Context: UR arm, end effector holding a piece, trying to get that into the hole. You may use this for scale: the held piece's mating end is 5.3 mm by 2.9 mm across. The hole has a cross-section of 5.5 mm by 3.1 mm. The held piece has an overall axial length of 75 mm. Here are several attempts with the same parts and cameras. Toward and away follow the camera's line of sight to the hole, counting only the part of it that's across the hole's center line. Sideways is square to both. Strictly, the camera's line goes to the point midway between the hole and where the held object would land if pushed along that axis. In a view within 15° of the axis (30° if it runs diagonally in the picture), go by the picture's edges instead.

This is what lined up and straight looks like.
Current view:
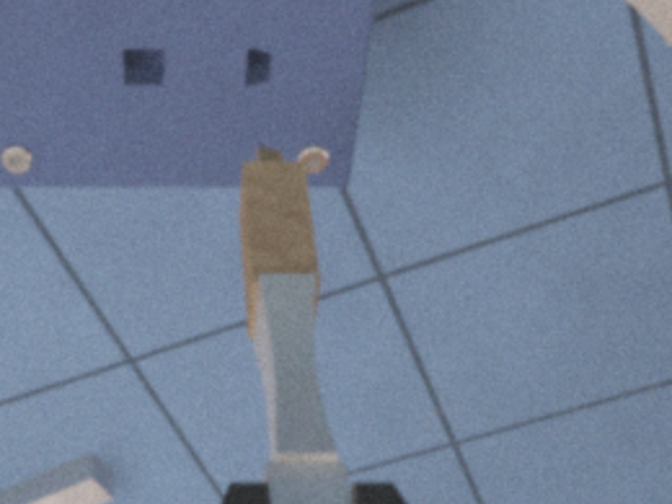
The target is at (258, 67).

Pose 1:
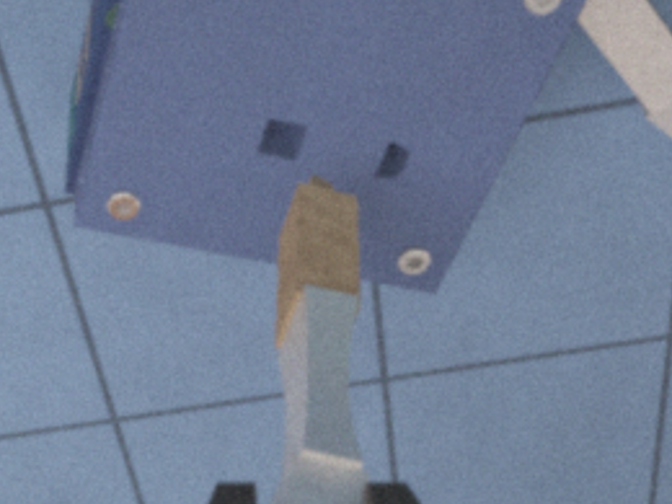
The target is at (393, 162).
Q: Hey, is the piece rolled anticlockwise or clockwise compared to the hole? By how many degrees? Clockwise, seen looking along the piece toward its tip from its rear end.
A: 1° anticlockwise

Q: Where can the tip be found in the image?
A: (317, 193)

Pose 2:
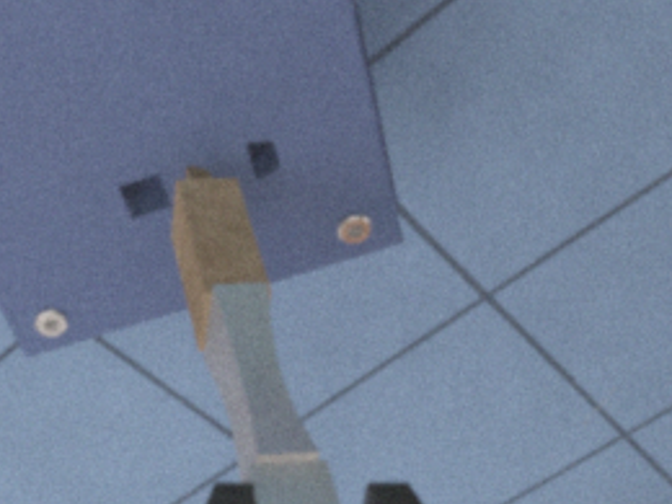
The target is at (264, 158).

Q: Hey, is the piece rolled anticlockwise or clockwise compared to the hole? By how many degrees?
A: 21° clockwise

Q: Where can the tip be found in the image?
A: (196, 183)

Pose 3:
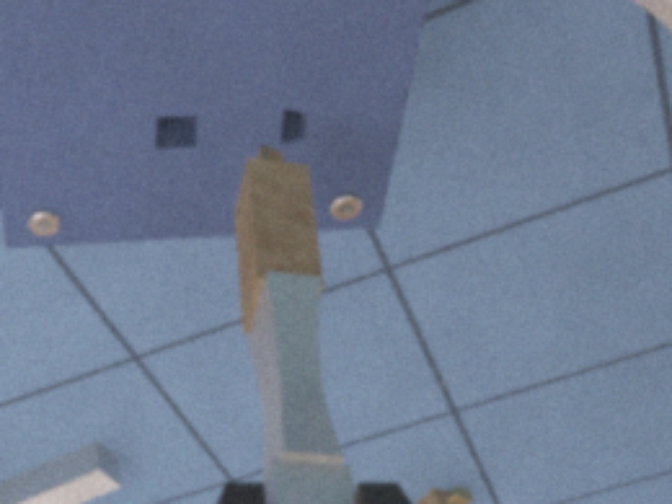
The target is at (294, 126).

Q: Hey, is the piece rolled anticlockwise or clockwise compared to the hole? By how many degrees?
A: 8° clockwise

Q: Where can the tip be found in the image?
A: (268, 163)

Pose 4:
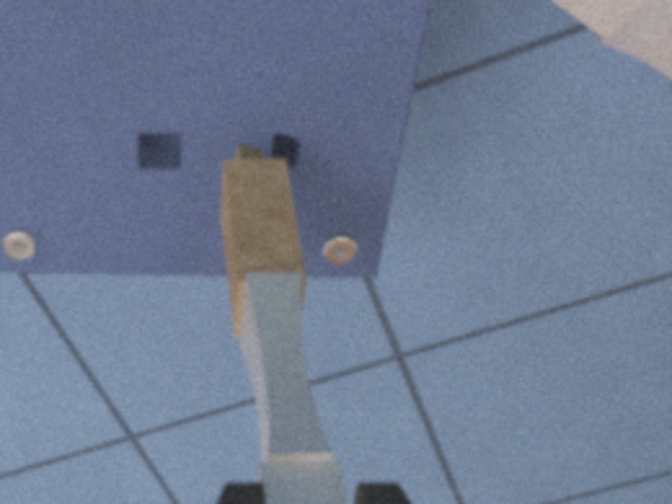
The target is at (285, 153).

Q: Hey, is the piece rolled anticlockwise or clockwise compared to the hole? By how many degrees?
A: 1° anticlockwise

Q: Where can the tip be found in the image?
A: (248, 161)

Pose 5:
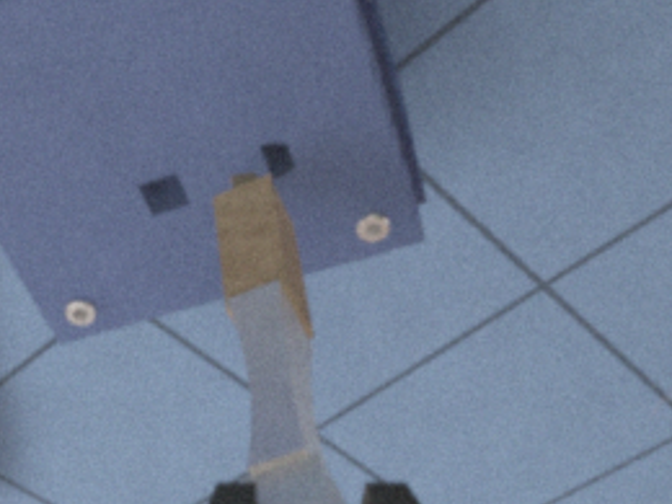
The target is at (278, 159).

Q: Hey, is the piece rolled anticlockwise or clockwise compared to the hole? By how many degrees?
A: 4° anticlockwise

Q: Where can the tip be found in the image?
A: (250, 187)

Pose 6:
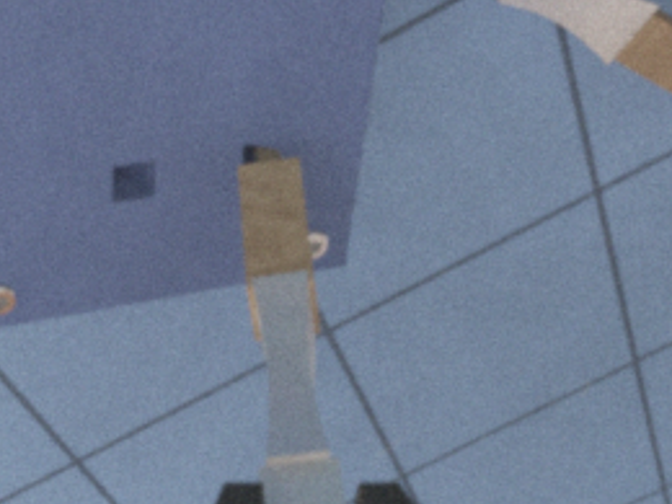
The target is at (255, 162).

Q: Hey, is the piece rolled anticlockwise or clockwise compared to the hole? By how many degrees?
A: 10° anticlockwise

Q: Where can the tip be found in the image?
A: (269, 163)

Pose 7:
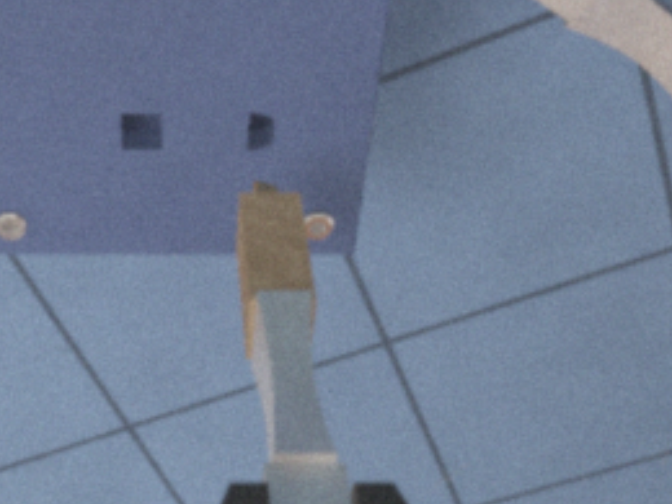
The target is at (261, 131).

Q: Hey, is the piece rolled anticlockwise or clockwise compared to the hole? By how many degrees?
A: 0°

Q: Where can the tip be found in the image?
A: (264, 198)
